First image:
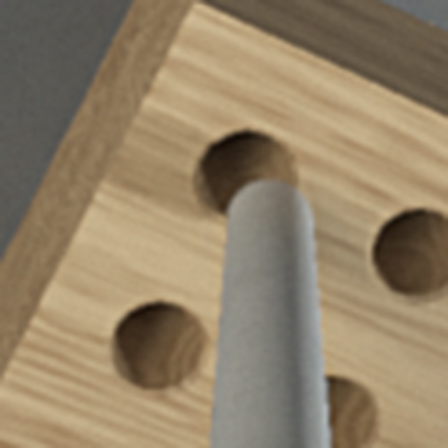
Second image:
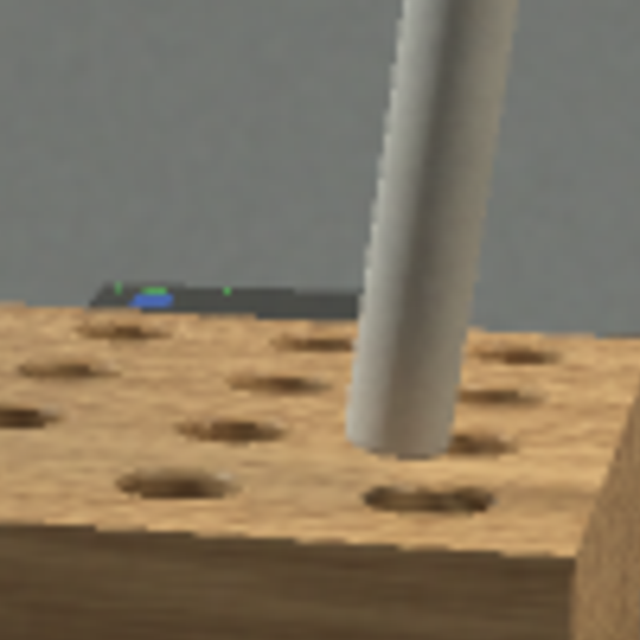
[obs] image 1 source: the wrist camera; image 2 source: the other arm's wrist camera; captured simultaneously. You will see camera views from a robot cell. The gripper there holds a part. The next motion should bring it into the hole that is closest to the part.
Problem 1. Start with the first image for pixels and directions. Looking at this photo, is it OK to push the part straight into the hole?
Not yet. Swing the part's tail end 4° right and 7° away from the camera, pivoting on its tip. Shift the part 2.3 mm left and 4.1 mm toward the camera. Then push it straight in.
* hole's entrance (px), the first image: [245, 178]
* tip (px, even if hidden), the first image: [269, 219]
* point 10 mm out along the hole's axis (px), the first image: [251, 210]
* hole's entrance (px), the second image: [430, 499]
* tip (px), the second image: [396, 444]
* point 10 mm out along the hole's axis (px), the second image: [432, 411]
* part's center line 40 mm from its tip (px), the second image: [448, 90]
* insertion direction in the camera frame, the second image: [-0.04, 0.96, 0.27]
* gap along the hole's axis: 5.5 mm
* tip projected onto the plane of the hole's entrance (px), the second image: [395, 492]
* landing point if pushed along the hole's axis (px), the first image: [266, 201]

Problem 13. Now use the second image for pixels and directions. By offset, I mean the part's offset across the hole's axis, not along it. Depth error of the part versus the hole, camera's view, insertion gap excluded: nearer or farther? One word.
farther

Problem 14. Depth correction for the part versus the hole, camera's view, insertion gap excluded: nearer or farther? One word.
nearer
